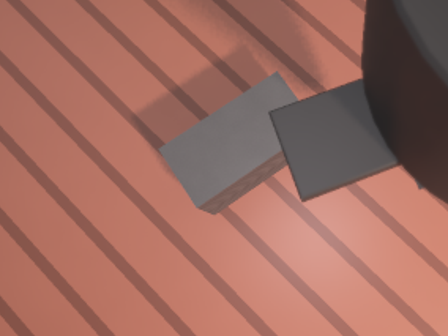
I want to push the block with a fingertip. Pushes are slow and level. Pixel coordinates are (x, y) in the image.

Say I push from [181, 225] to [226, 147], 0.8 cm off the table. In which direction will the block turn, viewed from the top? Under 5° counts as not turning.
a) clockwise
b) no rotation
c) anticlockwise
a

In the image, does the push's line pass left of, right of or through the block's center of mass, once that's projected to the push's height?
Left of it

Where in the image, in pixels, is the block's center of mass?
[244, 145]
